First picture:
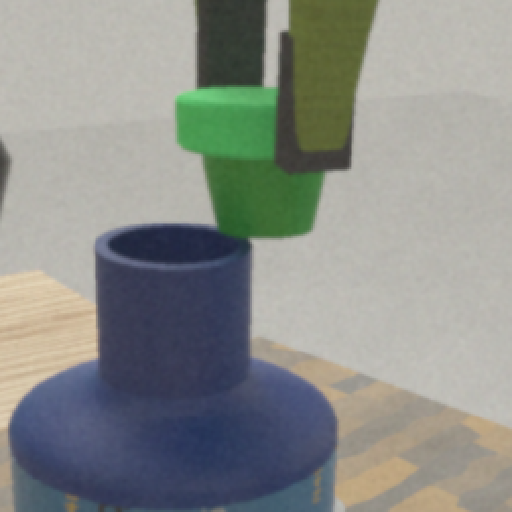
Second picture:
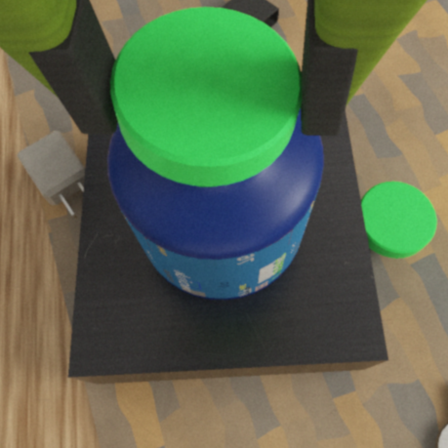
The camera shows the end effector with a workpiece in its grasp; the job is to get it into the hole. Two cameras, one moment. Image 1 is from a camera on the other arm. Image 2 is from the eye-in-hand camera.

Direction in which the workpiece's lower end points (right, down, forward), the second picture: [-0.05, 0.42, 0.91]
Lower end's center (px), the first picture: [265, 228]
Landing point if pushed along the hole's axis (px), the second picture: [207, 150]
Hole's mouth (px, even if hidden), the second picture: [208, 79]
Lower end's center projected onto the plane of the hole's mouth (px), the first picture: [264, 234]
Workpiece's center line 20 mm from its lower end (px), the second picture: [207, 106]
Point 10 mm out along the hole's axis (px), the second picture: [205, 57]
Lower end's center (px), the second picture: [206, 147]
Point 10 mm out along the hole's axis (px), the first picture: [173, 201]
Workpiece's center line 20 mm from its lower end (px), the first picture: [265, 143]

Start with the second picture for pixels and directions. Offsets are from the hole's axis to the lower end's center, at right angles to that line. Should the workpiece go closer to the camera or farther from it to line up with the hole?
Farther

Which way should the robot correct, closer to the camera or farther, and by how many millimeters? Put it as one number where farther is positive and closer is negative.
+23.2 mm
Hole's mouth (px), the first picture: [174, 244]
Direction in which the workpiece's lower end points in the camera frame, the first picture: [-0.02, 0.94, 0.35]

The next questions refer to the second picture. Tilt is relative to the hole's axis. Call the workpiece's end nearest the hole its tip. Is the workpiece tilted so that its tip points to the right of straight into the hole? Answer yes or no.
no

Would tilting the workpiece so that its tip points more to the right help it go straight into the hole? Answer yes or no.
yes
